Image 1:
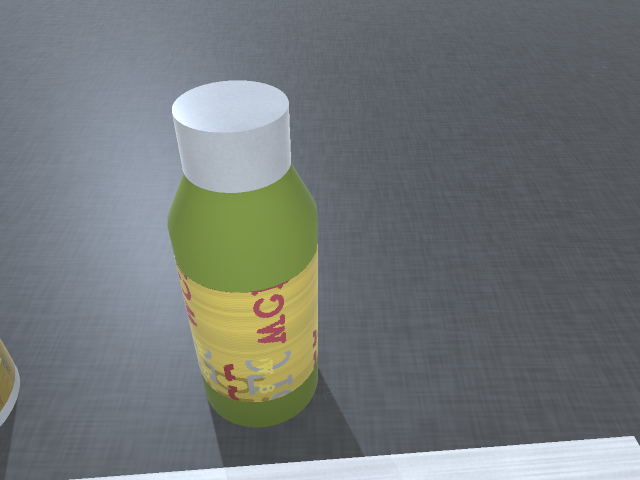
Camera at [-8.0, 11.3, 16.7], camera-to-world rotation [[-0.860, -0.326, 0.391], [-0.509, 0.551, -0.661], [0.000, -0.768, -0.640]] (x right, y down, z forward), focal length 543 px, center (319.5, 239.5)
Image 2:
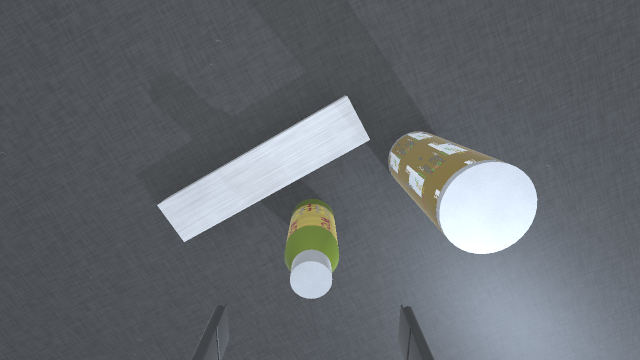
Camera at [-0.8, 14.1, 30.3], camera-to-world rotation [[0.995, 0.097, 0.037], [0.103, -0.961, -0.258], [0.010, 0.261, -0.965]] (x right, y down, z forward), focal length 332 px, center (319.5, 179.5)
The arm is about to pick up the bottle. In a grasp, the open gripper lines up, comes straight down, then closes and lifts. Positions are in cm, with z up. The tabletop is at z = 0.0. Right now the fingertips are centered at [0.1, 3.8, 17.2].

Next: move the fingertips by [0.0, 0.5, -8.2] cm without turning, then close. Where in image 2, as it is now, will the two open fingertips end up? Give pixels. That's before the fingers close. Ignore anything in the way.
[258, 236] and [371, 237]

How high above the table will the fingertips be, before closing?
9.0 cm

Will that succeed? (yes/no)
no
